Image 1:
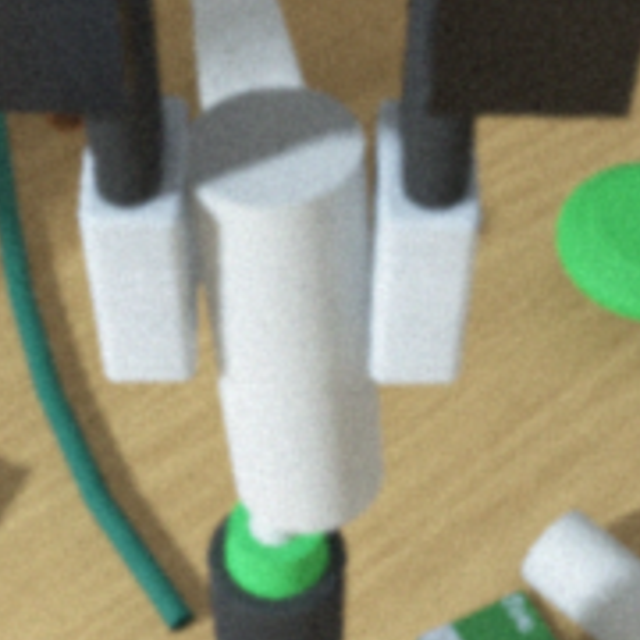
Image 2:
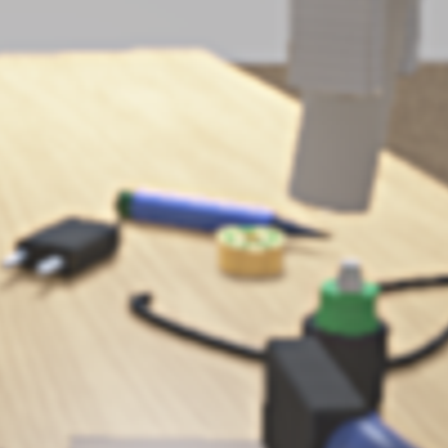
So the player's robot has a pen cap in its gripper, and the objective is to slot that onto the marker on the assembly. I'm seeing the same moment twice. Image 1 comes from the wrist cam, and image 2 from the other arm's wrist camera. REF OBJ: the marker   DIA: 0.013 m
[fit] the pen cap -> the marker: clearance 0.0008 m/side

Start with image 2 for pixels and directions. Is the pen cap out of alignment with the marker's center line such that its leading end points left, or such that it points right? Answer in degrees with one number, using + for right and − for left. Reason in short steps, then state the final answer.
Leading end at (327, 202)
20 mm back along its center line: (346, 102)
If it were straight, that would be at (333, 101)
The difference has a component of 12.9 px right
At about 5.23 px/mm, that's 12.9 / 5.23 = 2.5 mm
Its back end leans asin(2.5 / 20) = 7° that way, so its leading end points left
Answer: -7
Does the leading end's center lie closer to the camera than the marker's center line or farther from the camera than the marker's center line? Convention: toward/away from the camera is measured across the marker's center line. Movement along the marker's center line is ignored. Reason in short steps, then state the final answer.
Image 2: leading end at (327, 202), marker at (351, 261)
Image 1: leading end at (310, 475), marker at (276, 501)
Let g be the gap along the axis, d the offset away from image 2's camera, and s the offset to the right in image 2
s ≈ -5.3 mm
In image 2 it looks 11.1 mm out along the axis: 0.95 g + 0.31 d = 11.1
In image 1 it looks 4.1 mm across the axis (right is positive): -0.97 d - 0.26 s = 4.1
Solving: g = 12.6 mm, d = -2.8 mm
Answer: Closer
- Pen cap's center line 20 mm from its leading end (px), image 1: (296, 357)
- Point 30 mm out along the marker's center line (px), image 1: (272, 354)
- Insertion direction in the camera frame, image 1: [-0.03, 0.52, 0.86]
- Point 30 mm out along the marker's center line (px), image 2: (360, 113)
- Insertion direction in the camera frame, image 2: [0.01, 0.94, 0.33]
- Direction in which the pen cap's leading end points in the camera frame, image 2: [-0.12, 0.94, 0.32]
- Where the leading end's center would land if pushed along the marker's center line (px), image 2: (323, 264)
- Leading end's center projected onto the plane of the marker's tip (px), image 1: (310, 531)
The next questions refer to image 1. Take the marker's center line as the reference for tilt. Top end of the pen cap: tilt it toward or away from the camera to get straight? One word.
toward
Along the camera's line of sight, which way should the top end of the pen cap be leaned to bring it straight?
Toward the camera
